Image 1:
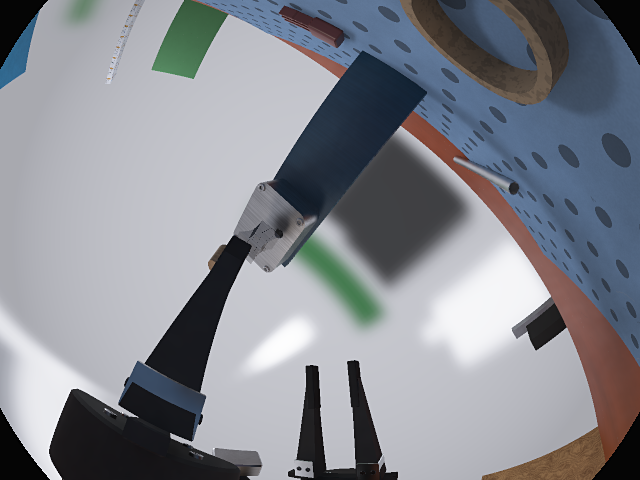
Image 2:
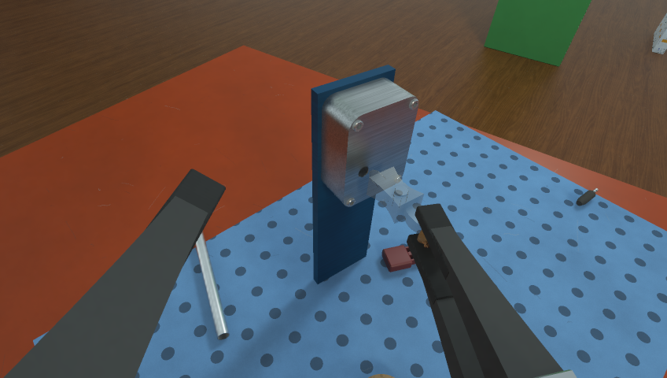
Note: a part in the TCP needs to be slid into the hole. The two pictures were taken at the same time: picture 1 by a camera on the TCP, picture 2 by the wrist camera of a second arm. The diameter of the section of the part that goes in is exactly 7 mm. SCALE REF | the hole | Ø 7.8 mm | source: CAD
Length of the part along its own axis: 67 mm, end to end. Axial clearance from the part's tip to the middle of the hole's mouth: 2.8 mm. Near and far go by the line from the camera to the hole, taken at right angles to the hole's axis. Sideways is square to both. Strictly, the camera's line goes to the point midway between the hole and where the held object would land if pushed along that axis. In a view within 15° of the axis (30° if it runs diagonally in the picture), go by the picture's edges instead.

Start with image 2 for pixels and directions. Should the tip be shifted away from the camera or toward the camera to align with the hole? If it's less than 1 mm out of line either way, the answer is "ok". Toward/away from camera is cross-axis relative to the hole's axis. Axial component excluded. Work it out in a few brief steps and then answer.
Image 2: tip at (371, 172), hole at (363, 171)
Image 1: tip at (273, 231), hole at (278, 233)
Let g be the gap along the axis, d the offset away from image 2's camera, and s the offset downward in image 2
s ≈ -3.1 mm
In image 2 it looks 3.8 mm out along the axis: 0.83 g + 0.56 d = 3.8
In image 1 it looks -3.9 mm across the axis (down is positive): -0.85 d + 0.52 s = -3.9
Solving: g = 2.8 mm, d = 2.7 mm
=> toward
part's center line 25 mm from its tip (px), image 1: (254, 242)
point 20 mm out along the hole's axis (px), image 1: (263, 242)
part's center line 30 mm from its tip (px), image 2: (402, 202)
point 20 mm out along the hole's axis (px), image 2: (384, 190)
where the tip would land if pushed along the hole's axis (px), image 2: (368, 169)
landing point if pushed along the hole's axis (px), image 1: (275, 230)
